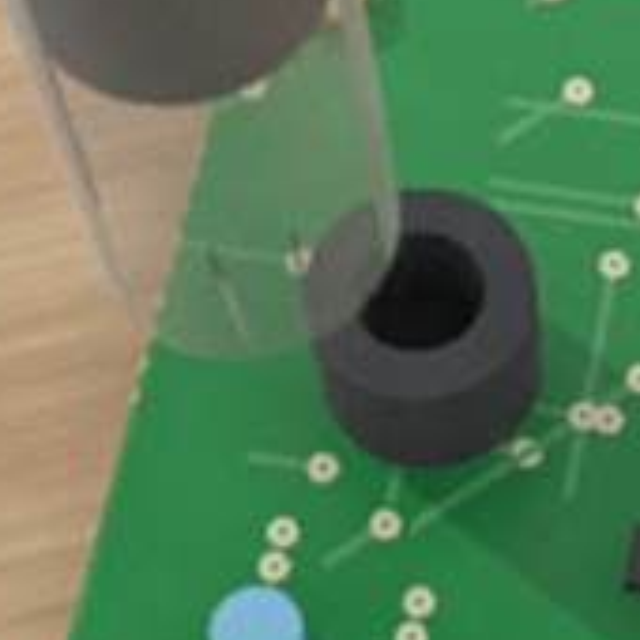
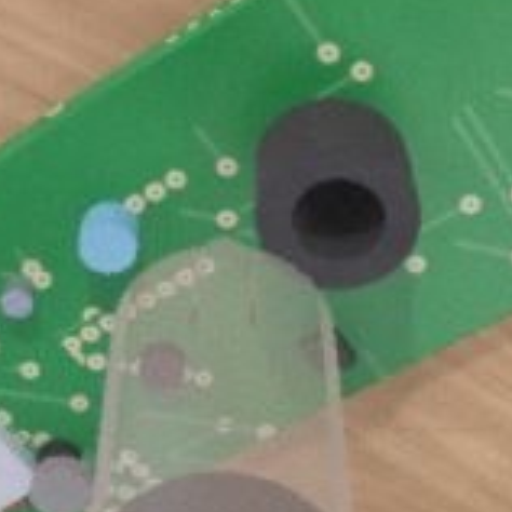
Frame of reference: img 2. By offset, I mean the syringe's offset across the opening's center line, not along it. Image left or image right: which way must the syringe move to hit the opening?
Image right

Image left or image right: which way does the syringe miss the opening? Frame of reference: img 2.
Image left

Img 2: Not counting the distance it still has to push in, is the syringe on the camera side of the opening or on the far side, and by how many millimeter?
On the camera side, 1.5 mm.

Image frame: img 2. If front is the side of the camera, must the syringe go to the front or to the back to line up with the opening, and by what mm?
To the back, 1.5 mm.
